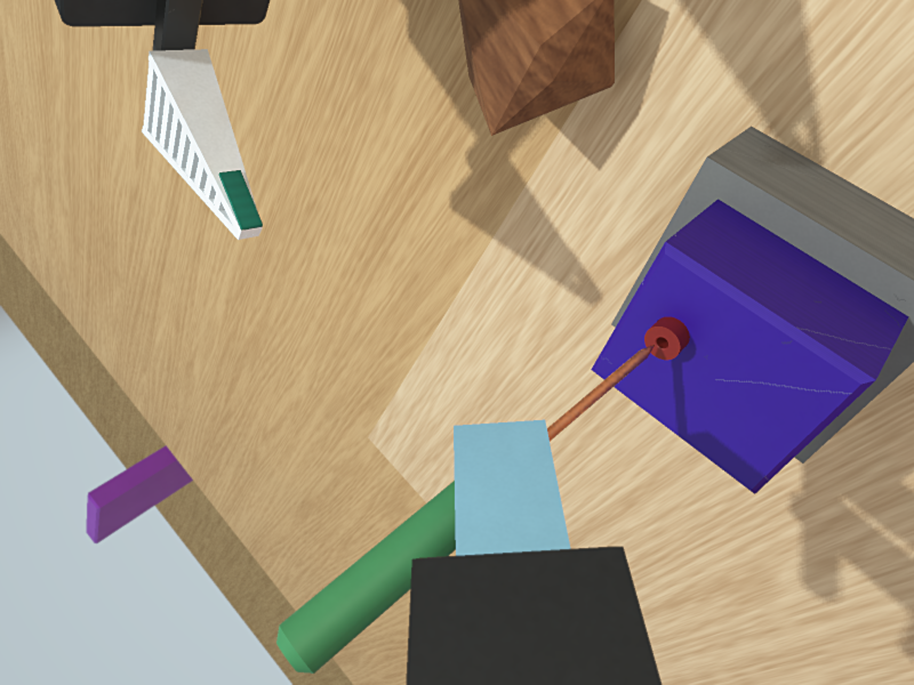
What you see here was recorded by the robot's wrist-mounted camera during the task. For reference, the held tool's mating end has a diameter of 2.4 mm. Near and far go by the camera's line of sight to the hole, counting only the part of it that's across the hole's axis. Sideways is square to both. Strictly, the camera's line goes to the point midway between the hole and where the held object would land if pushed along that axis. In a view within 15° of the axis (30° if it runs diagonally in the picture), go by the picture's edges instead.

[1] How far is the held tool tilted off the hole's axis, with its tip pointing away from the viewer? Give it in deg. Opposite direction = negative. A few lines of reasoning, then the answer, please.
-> If it were straight, the held tool would be seen about 39° from end-on
It's seen about 57° from end-on
Its tail end leans 57 - 39 = 18° away from the viewer, so its tip points toward the viewer
Answer: -18

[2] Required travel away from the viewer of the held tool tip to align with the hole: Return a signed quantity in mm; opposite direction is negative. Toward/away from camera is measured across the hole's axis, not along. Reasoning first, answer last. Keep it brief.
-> Tip at x=653, y=345, hole at x=661, y=343
Gap along the axis ≈ 1.7 mm
Pushed straight in, it lands at x=657, y=341
Its miss has a component of 2.1 px away from the viewer
Scale that way ≈ 3.58 px/mm
Offset = 2.1 / 3.58 = 0.6 mm
Answer: -0.6

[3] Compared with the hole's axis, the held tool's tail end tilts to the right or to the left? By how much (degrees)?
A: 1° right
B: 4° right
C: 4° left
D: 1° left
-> C

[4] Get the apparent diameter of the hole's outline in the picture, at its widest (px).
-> 13

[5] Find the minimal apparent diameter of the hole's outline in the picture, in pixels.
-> 10

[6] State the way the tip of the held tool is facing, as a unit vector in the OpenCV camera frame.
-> [0.75, -0.55, 0.36]

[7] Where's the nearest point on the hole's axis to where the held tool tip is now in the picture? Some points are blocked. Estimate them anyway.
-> x=658, y=346
